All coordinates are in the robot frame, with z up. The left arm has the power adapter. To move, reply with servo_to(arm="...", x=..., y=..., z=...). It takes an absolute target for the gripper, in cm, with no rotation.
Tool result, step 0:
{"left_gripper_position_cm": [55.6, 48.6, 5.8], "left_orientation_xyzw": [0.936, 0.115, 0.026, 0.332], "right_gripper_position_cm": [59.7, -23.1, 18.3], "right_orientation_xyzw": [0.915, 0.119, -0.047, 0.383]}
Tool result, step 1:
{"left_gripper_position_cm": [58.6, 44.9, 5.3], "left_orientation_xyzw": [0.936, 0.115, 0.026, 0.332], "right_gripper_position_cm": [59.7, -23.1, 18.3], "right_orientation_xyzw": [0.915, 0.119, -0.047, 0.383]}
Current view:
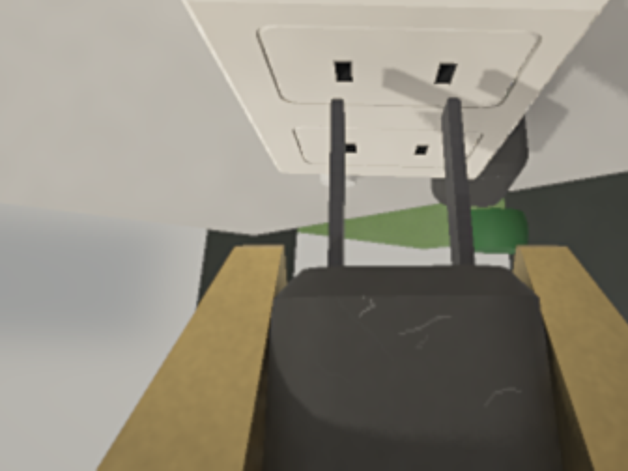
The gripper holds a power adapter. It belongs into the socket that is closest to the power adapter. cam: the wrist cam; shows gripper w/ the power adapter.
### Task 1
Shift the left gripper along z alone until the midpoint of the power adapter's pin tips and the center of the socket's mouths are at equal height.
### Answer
servo_to(arm="left", x=58.6, y=44.9, z=4.7)
